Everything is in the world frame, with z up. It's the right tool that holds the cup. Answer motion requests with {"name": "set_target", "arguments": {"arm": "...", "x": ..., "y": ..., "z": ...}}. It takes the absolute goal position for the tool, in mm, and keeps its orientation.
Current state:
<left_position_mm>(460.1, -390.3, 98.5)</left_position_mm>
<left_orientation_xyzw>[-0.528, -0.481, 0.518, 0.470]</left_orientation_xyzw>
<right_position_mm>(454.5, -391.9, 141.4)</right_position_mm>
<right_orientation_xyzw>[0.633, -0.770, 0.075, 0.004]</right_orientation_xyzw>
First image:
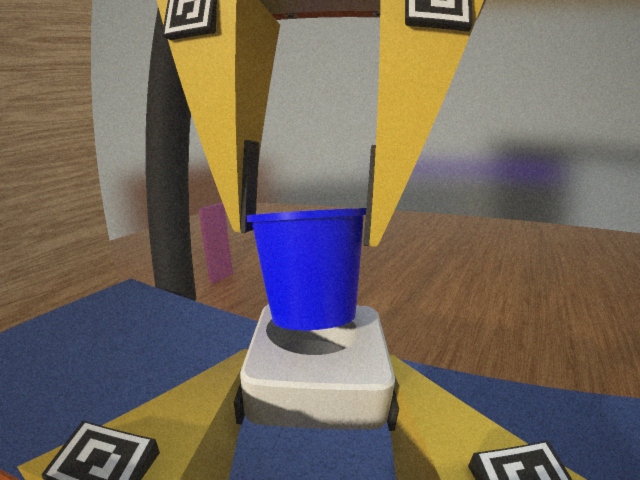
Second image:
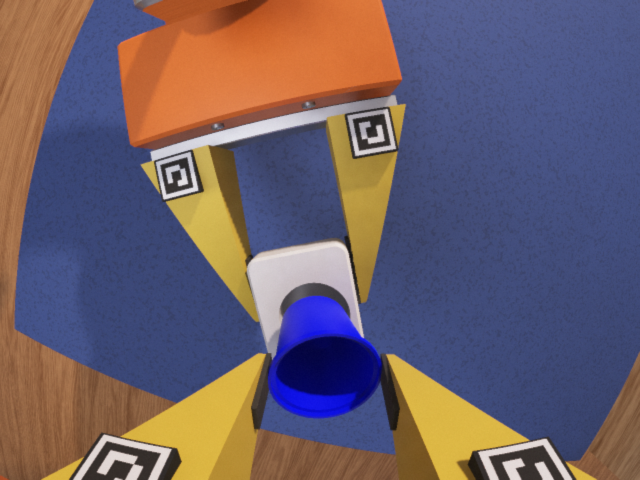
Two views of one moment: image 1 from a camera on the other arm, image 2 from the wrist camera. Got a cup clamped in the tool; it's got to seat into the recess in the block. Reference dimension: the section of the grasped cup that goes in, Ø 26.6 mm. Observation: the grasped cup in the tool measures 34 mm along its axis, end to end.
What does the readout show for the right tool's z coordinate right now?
141.4

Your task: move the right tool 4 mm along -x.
{"name": "set_target", "arguments": {"arm": "right", "x": 450.5, "y": -391.9, "z": 141.4}}
